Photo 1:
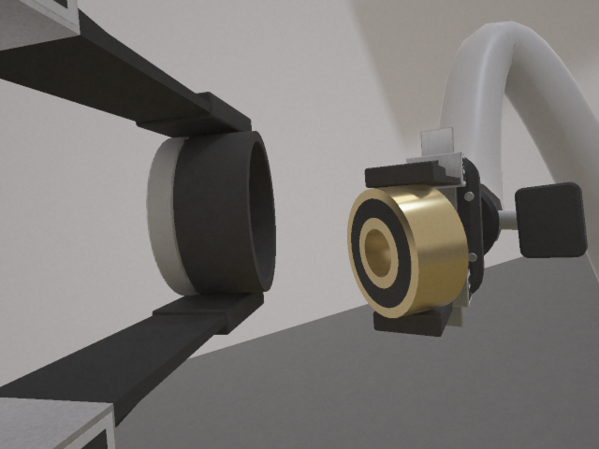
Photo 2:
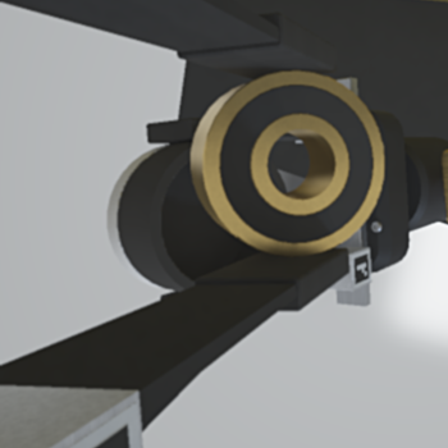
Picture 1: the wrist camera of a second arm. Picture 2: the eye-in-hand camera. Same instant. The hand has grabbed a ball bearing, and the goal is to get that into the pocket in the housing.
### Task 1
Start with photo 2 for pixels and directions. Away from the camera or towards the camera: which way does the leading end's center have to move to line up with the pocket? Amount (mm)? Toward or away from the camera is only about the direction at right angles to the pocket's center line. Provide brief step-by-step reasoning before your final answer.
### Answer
Photo 2: leading end at (279, 162), pocket at (228, 217)
Photo 1: leading end at (377, 253), pocket at (264, 211)
Let g be the gap along the axis, d the offset away from photo 2's camera, and s the offset downward in photo 2
s ≈ -15.9 mm
In photo 2 it looks 11.8 mm out along the axis: 0.57 g + 0.82 d + 0.07 s = 11.8
In photo 1 it looks 37.3 mm out along the axis: 0.99 g - 0.17 d + 0.01 s = 37.3
Solving: g = 36.2 mm, d = -9.4 mm
Final answer: 9.4 mm away
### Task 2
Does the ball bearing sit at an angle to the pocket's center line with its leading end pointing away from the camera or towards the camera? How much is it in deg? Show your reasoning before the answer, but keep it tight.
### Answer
If it were straight, the ball bearing would be seen about 40° from end-on
It's seen about 17° from end-on
Its back end leans 40 - 17 = 23° towards the camera, so its leading end points away from the camera
Final answer: 23° away
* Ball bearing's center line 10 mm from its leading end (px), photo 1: (401, 248)
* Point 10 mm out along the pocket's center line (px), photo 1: (294, 209)
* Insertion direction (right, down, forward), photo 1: [-1.00, 0.06, 0.07]
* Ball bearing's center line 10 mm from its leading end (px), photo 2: (291, 163)
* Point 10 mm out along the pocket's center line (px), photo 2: (248, 218)
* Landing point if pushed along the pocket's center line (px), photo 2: (201, 167)
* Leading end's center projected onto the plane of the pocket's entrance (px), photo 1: (271, 259)
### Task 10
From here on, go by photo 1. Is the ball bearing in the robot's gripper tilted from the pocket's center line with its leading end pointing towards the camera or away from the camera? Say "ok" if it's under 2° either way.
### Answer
Towards
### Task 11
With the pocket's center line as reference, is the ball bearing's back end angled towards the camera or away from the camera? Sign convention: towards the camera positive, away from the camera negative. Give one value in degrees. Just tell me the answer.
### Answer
-23
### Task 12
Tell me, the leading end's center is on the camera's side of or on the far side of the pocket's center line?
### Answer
Far side
